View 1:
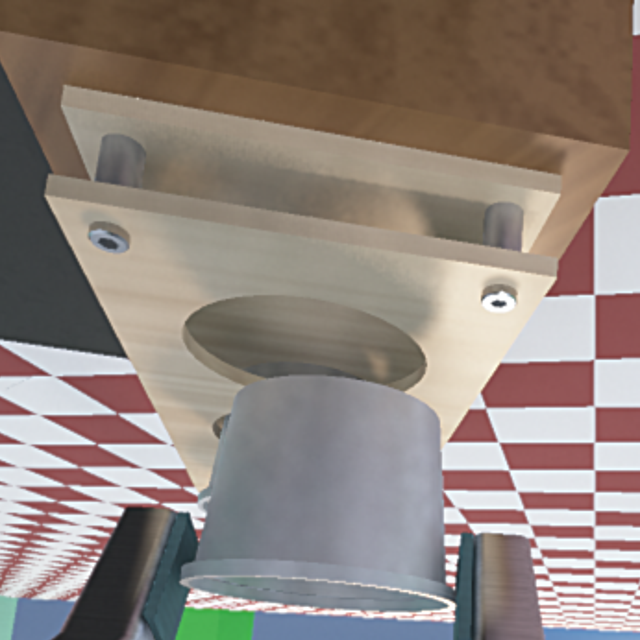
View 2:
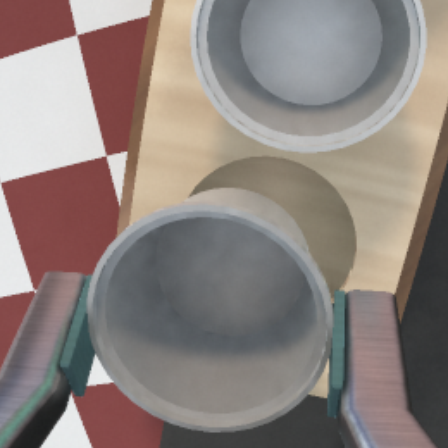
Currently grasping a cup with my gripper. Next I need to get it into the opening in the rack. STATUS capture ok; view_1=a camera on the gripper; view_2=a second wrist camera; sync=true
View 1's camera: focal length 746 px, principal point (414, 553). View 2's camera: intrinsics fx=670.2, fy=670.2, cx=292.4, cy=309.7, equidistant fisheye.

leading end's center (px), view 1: (338, 417)
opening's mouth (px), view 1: (306, 357)
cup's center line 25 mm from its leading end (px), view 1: (322, 579)
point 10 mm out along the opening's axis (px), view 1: (300, 418)
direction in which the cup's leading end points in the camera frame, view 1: [0.07, -0.98, 0.17]
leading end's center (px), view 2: (230, 265)
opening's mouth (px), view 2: (265, 245)
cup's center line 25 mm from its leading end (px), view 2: (209, 320)
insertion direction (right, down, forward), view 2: [0.05, -0.41, 0.91]
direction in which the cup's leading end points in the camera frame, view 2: [0.05, -0.41, 0.91]
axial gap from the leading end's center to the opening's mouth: 9.8 mm
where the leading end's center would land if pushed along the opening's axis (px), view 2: (236, 249)
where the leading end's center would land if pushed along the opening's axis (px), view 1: (344, 356)
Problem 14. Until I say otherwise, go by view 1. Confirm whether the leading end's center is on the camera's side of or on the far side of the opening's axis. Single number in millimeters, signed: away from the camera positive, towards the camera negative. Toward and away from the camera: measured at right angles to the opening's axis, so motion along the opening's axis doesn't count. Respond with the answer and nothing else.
-2.1
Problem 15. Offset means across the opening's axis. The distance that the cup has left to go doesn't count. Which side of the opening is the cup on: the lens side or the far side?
the lens side
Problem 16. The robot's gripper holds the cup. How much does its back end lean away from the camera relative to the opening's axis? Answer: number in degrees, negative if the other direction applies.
0
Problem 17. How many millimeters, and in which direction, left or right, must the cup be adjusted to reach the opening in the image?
5.7 mm, left
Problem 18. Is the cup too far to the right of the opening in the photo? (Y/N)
Y
